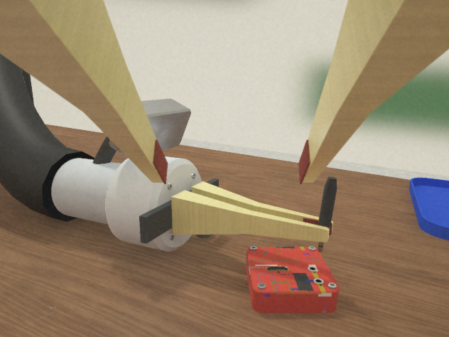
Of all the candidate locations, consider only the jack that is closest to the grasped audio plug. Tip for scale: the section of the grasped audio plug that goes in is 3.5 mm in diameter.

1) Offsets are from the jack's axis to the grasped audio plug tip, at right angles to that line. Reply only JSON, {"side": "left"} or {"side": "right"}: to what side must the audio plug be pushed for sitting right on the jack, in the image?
{"side": "left"}
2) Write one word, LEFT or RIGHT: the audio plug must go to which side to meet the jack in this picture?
LEFT
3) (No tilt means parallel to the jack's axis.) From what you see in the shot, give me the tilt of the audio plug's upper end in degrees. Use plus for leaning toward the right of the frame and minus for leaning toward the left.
3°
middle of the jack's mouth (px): [312, 268]
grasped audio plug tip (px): [319, 251]
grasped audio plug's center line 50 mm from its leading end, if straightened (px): [326, 183]
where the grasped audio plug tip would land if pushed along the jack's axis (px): [317, 270]
